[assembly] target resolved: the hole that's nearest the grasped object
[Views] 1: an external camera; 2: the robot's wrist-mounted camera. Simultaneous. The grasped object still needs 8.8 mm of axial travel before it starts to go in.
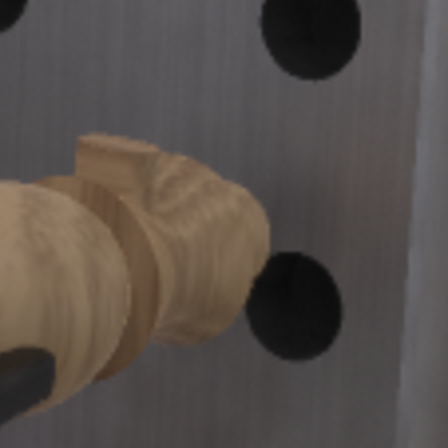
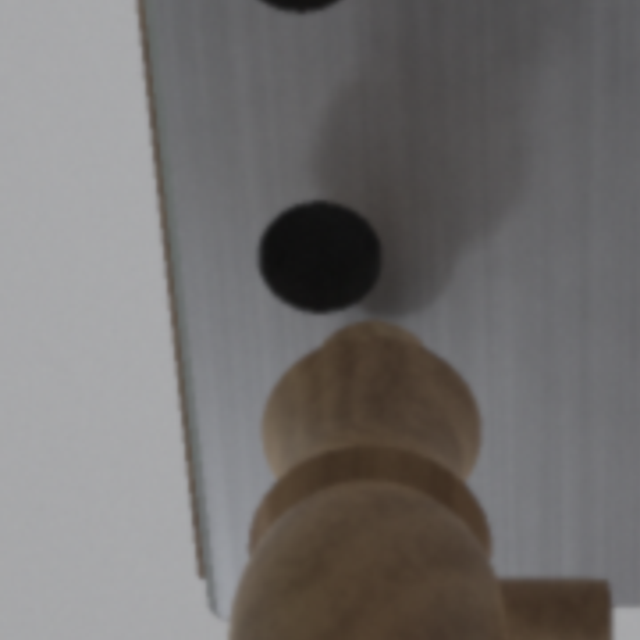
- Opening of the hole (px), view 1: (293, 306)
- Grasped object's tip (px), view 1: (223, 234)
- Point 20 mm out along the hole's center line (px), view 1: (211, 337)
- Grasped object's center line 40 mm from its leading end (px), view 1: (34, 290)
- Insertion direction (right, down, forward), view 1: [0.42, -0.15, 0.90]
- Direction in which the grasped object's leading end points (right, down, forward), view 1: [0.42, -0.15, 0.90]
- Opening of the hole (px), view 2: (319, 258)
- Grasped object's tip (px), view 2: (372, 372)
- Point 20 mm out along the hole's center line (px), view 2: (313, 345)
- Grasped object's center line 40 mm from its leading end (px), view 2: (369, 593)
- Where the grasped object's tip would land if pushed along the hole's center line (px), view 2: (373, 333)
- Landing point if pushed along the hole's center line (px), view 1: (259, 223)
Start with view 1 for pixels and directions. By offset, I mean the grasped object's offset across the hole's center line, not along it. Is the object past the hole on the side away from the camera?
Yes
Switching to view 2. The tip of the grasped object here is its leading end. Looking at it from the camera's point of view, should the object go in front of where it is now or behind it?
front
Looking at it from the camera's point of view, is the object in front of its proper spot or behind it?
behind
